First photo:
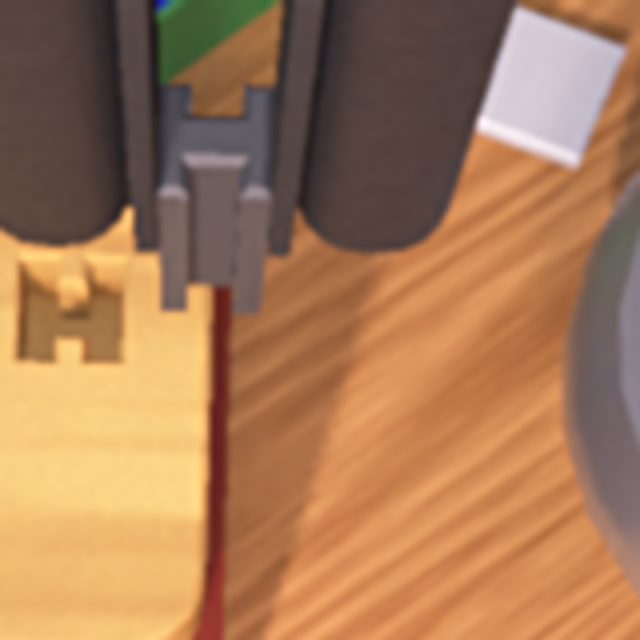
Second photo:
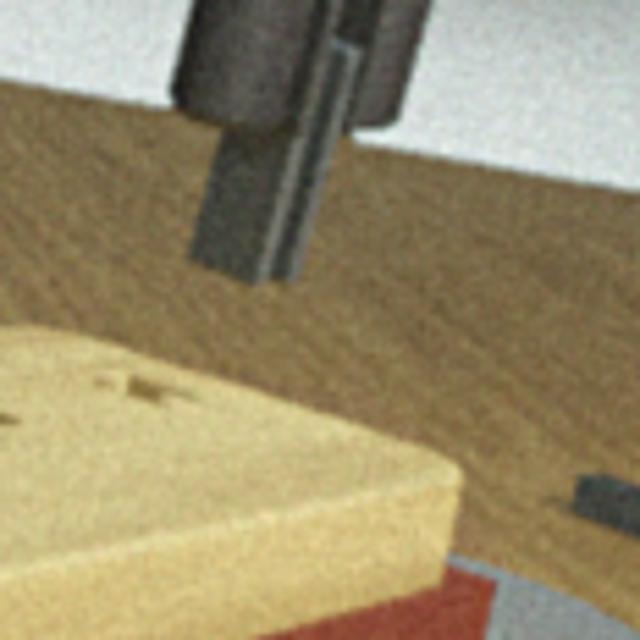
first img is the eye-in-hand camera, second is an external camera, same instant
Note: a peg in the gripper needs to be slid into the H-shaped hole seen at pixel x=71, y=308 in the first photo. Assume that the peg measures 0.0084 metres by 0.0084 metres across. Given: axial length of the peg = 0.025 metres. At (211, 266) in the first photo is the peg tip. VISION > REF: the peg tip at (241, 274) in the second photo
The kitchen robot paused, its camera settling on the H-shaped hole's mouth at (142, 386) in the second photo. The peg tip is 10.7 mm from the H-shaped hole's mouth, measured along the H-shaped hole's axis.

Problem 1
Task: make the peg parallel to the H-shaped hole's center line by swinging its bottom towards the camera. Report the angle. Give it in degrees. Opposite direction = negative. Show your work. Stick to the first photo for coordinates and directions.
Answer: If it were straight, the peg would be seen about 26° from end-on
It's seen about 21° from end-on
Its back end leans 26 - 21 = 5° closer to the camera, so its bottom points farther from the camera
=> 5
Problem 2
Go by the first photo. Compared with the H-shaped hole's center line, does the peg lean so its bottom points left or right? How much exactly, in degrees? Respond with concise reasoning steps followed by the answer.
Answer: Bottom at (211, 266)
20 mm back along its center line: (215, 164)
If it were straight, that would be at (218, 144)
The difference has a component of 3.7 px left
At about 13.39 px/mm, that's 3.7 / 13.39 = 0.3 mm
Its back end leans asin(0.3 / 20) = 1° that way, so its bottom points right
=> Right, 1 degree
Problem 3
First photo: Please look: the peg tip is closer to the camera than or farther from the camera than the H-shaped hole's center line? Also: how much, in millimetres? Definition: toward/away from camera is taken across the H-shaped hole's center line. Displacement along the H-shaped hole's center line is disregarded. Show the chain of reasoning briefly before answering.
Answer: The first photo: bottom at (211, 266), H-shaped hole at (71, 308)
The second photo: bottom at (241, 274), H-shaped hole at (142, 386)
Let g be the gap along the axis, d the offset away from the first photo's camera, and s the offset to the right in the first photo
s ≈ 12.4 mm
In the first photo it looks 2.1 mm out along the axis: 0.42 g + 0.91 d - 0.07 s = 2.1
In the second photo it looks 12.5 mm out along the axis: 0.98 g + 0.1 d + 0.18 s = 12.5
Solving: g = 10.6 mm, d = -1.7 mm
=> Closer, 1.7 mm
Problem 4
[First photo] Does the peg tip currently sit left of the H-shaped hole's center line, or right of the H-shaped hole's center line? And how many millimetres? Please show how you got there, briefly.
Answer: Bottom at (211, 266), H-shaped hole at (71, 308)
Gap along the axis ≈ 10.7 mm
Pushed straight in, it lands at (208, 320)
Its miss has a component of 137.3 px right
Scale that way ≈ 11.04 px/mm
Offset = 137.3 / 11.04 = 12.4 mm
=> Right, 12.4 mm
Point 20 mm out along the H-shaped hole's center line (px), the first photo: (59, 200)
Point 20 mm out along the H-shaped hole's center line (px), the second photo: (185, 181)
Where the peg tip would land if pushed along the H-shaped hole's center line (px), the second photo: (219, 380)
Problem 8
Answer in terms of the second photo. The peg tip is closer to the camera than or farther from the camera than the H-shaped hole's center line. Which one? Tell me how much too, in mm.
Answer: Farther, 10.3 mm
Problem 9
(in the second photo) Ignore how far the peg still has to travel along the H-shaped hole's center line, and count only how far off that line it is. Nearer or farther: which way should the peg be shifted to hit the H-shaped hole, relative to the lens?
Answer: Nearer
